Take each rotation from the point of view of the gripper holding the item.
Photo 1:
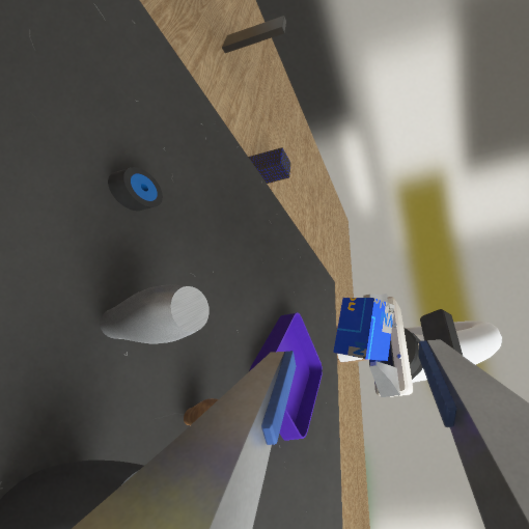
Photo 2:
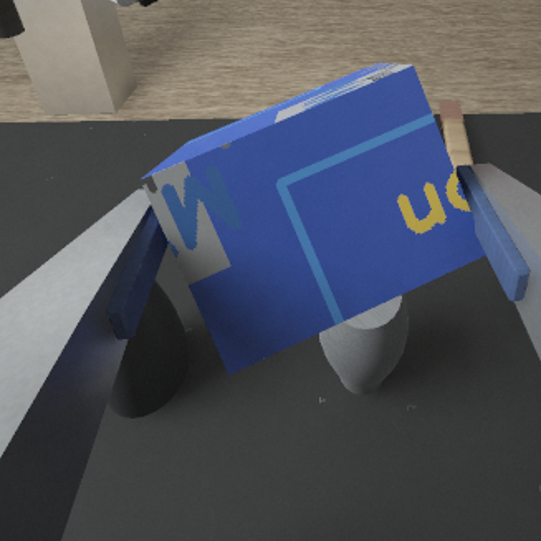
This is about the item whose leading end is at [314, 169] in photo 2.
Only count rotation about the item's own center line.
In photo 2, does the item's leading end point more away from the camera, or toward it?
away
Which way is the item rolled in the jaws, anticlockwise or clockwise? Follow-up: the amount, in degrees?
19 degrees anticlockwise
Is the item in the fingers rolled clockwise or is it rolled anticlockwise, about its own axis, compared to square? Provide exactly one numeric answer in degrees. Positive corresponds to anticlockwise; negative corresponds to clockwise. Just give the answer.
+19
